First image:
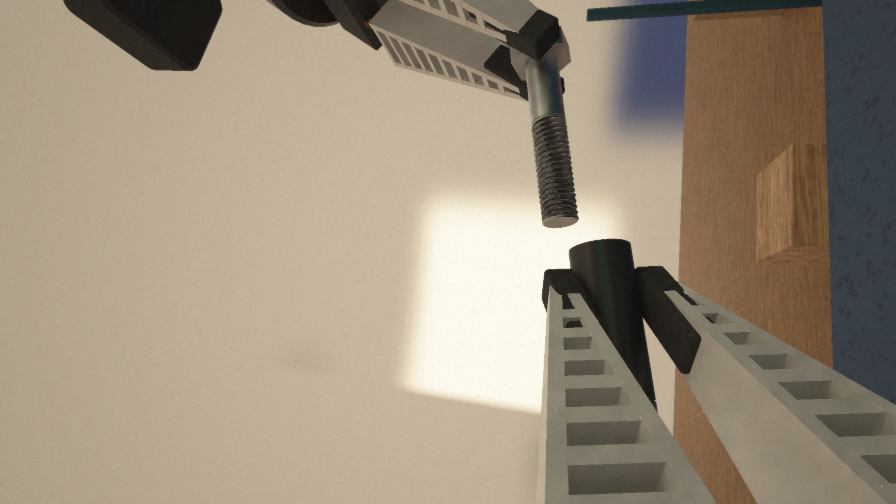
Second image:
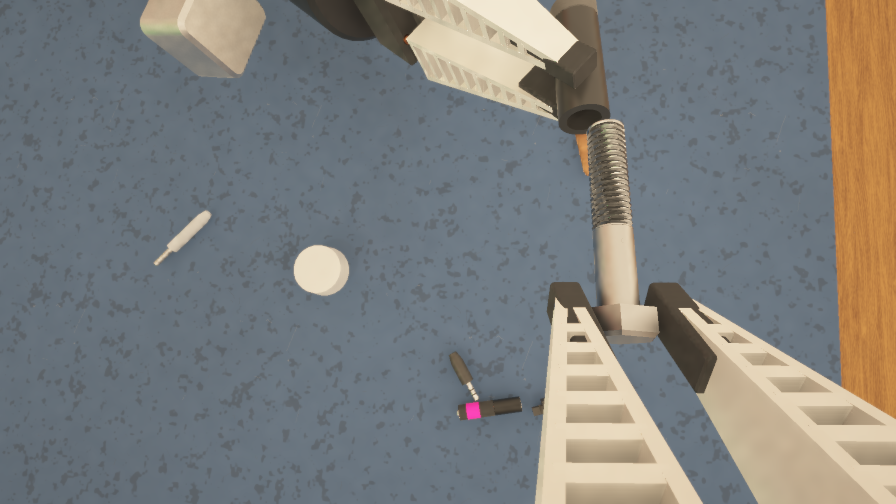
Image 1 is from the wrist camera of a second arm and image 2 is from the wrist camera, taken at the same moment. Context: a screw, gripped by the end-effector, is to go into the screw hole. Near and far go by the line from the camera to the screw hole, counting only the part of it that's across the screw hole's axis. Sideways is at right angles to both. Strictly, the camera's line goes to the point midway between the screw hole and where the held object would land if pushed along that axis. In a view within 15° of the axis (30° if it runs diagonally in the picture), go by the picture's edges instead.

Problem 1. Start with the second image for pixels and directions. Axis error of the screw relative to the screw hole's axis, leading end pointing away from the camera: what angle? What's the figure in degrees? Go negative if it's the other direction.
1
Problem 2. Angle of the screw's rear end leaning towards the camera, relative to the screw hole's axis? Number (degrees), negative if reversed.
1
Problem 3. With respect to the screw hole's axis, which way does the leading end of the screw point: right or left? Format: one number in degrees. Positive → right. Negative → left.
2
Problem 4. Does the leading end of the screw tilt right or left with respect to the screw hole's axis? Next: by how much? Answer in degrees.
right, 2 degrees
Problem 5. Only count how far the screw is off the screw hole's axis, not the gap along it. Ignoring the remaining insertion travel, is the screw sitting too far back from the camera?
No.
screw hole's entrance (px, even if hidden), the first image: [598, 248]
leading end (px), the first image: [560, 222]
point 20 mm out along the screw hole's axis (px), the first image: [590, 188]
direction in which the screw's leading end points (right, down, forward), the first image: [0.05, 0.97, -0.25]
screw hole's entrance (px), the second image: [584, 120]
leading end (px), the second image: [605, 129]
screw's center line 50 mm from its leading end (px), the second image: [615, 275]
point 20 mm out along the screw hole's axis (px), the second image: [589, 169]
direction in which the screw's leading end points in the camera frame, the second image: [0.05, -0.95, 0.31]
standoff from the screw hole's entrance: 11 mm
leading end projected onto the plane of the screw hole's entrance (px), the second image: [601, 101]
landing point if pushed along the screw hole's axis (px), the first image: [564, 255]
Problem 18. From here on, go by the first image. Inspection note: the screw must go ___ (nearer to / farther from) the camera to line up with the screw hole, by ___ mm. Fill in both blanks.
Nearer to, 3 mm
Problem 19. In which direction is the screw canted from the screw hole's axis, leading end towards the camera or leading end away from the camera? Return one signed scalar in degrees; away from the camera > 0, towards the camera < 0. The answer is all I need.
2
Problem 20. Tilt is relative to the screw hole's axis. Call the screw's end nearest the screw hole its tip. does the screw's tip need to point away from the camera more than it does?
no
